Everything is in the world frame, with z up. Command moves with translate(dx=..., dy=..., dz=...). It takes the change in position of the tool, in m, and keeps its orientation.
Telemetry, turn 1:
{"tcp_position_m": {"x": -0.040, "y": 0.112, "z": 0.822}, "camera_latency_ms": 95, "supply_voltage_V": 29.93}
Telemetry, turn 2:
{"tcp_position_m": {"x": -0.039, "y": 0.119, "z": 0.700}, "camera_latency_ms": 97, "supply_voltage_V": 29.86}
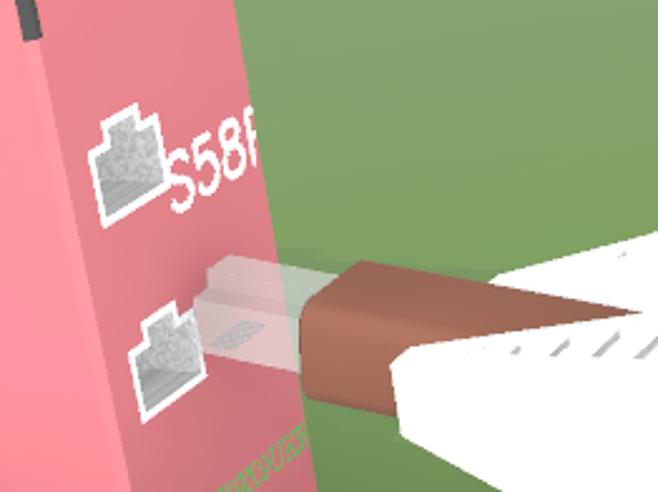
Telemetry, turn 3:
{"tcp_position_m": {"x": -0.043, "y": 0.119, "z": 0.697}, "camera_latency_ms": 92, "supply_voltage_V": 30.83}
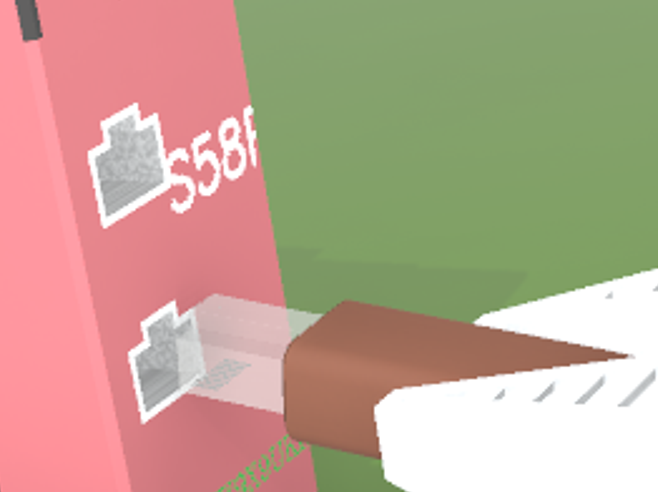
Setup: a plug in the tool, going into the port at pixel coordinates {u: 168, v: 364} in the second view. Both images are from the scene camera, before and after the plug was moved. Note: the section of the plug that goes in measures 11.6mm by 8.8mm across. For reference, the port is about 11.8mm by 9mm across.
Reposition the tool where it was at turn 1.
translate(dx=0.003, dy=-0.007, dz=0.125)
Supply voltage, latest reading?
30.83 V
